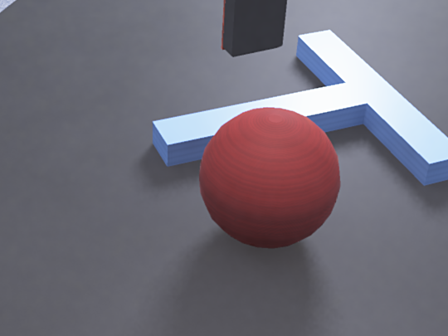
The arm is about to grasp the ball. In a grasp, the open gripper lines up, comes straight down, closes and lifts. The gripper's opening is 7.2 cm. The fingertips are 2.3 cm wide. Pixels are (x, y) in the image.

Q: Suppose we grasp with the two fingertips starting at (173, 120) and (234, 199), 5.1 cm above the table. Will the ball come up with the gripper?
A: No.
